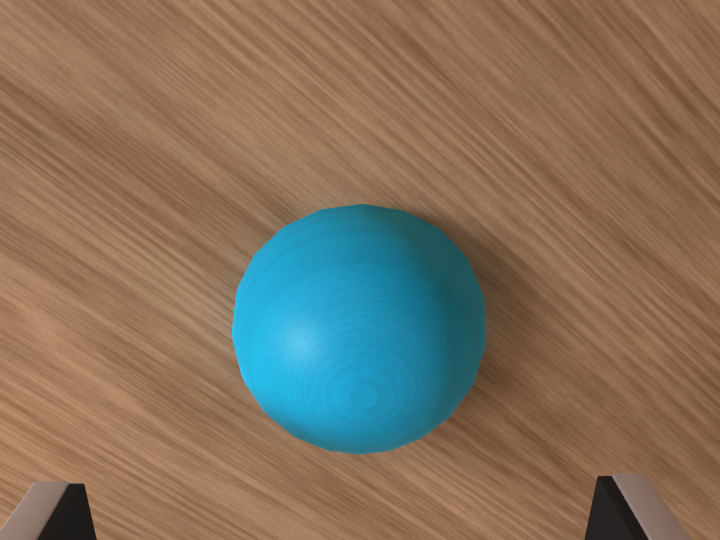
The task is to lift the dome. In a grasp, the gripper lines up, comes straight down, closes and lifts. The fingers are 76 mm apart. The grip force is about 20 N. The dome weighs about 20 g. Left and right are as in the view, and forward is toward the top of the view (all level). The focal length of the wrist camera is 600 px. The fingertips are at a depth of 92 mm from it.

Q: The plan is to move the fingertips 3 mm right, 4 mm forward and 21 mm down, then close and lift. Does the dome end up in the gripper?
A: No

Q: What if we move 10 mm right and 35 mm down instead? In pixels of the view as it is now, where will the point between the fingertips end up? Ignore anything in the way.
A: (389, 383)
